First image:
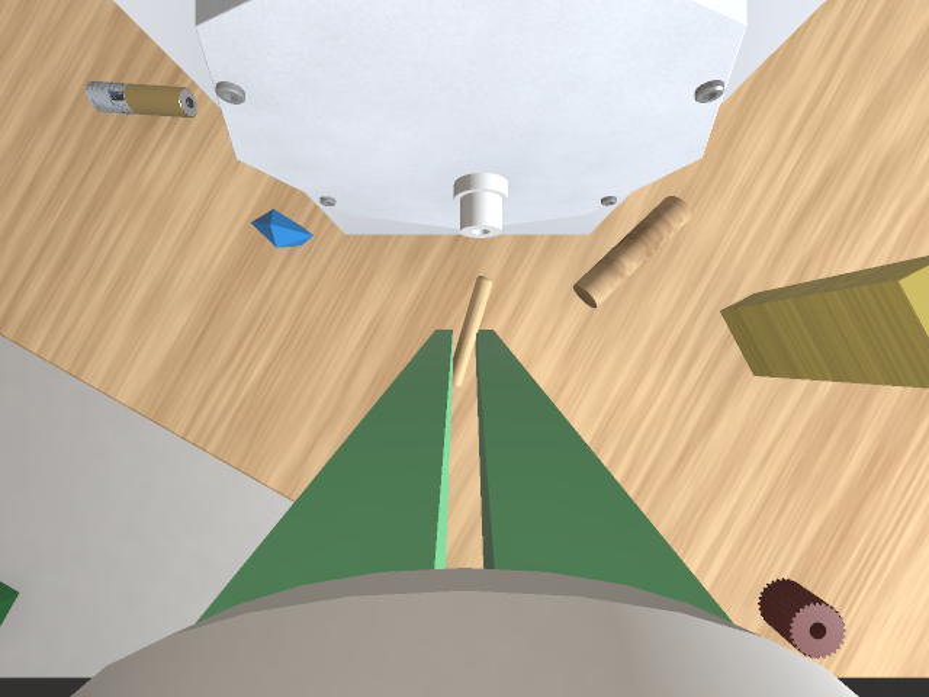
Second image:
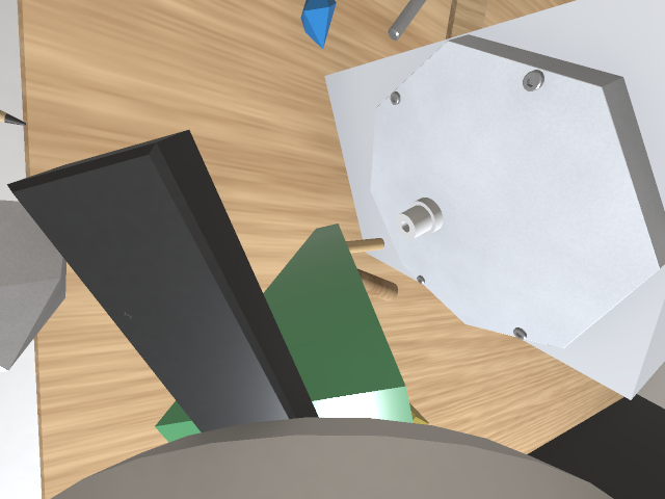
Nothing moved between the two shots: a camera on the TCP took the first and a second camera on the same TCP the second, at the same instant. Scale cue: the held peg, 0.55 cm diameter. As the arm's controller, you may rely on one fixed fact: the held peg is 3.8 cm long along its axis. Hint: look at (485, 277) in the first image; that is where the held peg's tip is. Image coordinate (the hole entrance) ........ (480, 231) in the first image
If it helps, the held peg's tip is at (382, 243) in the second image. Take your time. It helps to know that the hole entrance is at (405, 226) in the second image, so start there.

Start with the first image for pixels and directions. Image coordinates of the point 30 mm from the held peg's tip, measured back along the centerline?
(459, 363)

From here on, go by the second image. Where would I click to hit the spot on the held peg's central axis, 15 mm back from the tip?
(352, 246)

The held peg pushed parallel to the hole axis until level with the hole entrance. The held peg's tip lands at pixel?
(407, 230)

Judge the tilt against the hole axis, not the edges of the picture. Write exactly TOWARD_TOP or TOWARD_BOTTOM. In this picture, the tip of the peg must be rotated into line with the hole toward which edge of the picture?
TOWARD_TOP

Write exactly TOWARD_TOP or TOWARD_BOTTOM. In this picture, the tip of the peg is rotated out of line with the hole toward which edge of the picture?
TOWARD_BOTTOM

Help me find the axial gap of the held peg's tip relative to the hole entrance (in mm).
15.1 mm

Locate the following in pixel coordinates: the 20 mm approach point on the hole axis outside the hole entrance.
(372, 244)

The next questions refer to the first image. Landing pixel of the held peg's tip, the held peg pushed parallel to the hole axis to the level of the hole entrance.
(485, 231)

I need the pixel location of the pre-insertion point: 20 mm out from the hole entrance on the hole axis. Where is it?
(480, 292)

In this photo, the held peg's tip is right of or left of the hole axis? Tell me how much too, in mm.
right, 1.6 mm

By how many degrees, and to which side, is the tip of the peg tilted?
17° to the right

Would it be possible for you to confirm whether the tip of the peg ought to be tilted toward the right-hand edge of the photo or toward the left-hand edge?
It ought to be tilted toward the left-hand edge.
